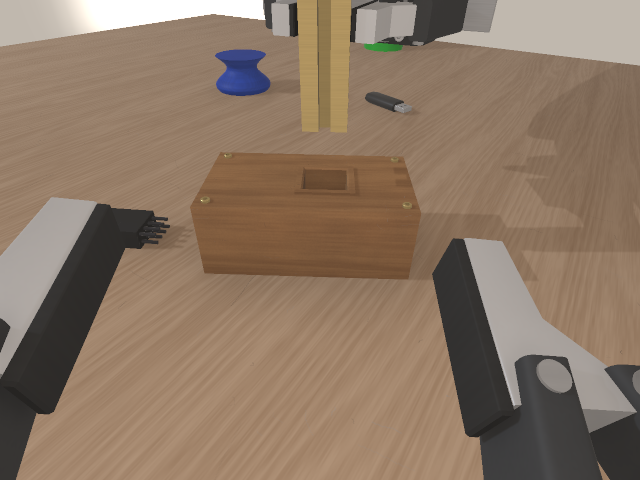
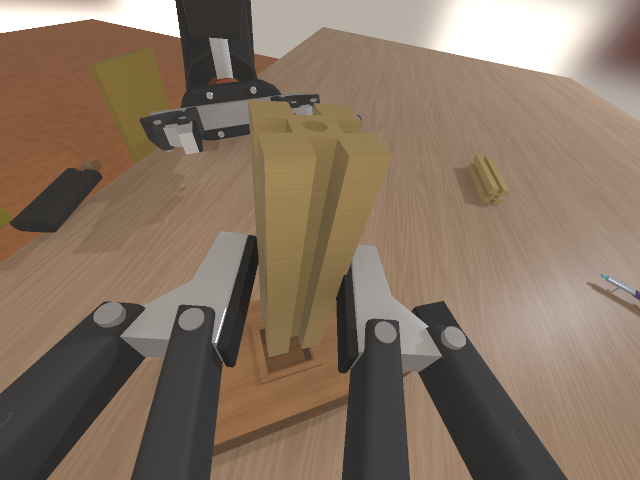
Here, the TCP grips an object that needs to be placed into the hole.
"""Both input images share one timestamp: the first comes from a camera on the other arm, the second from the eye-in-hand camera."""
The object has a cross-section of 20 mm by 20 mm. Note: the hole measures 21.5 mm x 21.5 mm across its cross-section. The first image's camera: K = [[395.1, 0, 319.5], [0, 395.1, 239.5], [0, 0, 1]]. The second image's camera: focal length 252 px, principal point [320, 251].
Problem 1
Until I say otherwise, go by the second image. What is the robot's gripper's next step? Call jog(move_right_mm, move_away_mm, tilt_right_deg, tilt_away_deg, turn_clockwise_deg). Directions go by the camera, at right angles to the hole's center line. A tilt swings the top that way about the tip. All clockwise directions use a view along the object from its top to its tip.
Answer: jog(-1.4, 2.9, -1, 0, -3)

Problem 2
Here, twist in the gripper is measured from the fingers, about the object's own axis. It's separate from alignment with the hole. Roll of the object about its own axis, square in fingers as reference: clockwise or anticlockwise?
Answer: Anticlockwise
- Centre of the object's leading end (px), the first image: [325, 123]
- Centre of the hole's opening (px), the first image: [325, 178]
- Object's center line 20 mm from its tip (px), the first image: [325, 78]
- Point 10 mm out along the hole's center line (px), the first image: [325, 159]
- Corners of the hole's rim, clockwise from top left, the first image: [305, 167], [346, 168], [347, 189], [302, 188]
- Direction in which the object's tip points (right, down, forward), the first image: [0.01, 0.80, 0.60]
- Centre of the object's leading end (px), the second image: [289, 326]
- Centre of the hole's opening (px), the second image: [285, 343]
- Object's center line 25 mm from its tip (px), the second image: [293, 294]
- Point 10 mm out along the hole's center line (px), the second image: [285, 335]
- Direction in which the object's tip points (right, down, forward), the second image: [-0.15, 0.65, 0.75]
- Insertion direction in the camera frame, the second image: [-0.13, 0.64, 0.75]
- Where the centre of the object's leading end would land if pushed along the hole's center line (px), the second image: [287, 349]
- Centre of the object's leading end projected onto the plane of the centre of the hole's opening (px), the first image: [324, 175]

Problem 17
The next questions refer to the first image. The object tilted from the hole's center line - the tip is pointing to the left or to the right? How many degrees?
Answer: 1° right
